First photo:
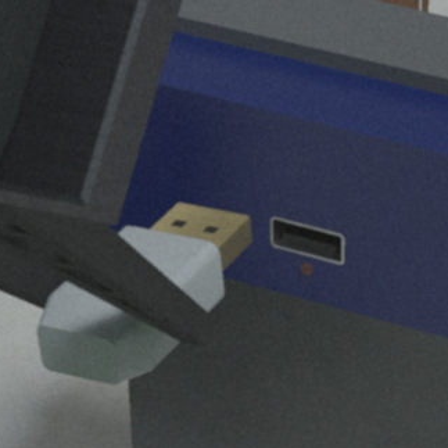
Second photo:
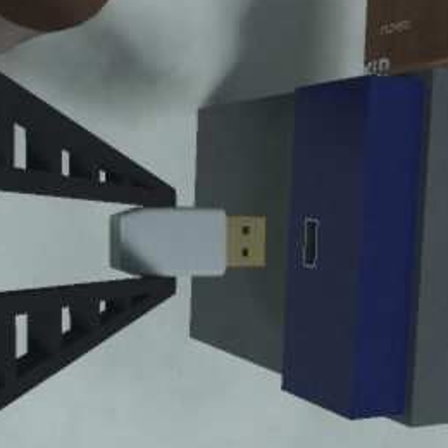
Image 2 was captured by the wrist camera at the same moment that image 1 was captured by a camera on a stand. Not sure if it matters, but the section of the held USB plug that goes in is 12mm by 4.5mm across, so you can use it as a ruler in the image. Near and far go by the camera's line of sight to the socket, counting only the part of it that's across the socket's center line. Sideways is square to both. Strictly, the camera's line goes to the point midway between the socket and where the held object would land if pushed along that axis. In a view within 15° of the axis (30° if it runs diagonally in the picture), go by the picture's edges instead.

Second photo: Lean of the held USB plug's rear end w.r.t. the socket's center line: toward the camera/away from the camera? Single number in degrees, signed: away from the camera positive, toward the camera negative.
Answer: 1
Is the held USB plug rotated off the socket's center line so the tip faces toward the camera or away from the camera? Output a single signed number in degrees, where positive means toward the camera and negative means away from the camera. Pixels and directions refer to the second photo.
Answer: 1
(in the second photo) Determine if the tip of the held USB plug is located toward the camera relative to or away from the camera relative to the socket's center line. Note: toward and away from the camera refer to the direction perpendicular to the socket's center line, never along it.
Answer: Toward
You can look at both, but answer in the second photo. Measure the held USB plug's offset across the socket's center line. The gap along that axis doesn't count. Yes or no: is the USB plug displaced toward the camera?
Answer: Yes
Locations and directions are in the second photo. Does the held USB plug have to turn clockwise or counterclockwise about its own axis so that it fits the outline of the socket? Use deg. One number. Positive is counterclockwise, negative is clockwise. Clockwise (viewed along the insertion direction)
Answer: -4
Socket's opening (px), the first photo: [307, 240]
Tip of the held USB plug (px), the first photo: [215, 221]
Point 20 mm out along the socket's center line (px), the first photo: [247, 300]
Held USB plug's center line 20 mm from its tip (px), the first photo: [146, 288]
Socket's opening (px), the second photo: [310, 242]
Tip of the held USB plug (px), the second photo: [261, 241]
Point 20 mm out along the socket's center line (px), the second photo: [248, 242]
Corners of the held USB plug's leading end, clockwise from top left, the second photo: [256, 217], [265, 216], [265, 266], [256, 265]
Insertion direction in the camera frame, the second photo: [0.91, -0.01, 0.41]
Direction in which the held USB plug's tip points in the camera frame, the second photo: [0.92, -0.01, 0.39]
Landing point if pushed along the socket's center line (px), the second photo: [348, 241]
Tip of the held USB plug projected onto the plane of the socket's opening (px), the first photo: [298, 145]
